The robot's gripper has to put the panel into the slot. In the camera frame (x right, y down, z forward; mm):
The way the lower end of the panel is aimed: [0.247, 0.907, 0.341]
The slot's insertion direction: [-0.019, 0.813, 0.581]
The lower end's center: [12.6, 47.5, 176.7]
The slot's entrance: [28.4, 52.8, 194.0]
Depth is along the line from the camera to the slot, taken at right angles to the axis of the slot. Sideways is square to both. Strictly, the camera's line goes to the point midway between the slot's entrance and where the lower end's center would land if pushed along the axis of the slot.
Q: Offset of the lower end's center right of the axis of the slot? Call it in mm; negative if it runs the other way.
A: -13.8
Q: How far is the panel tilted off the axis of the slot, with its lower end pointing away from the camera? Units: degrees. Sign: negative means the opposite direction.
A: -12
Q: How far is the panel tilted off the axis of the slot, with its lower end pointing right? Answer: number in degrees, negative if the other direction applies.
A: 18
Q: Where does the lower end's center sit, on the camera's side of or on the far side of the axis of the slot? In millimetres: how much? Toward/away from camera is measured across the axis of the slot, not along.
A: 13.8 mm to the camera's side
